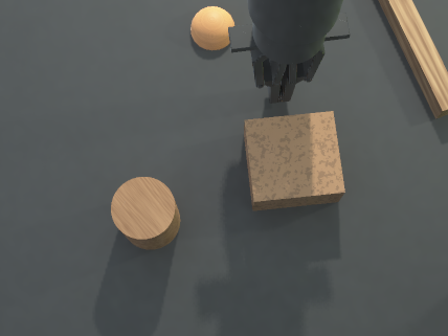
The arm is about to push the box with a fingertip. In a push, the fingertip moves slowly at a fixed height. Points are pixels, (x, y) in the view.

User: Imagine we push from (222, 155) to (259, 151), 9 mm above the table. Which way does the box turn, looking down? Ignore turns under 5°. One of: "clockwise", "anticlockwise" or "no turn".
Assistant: clockwise
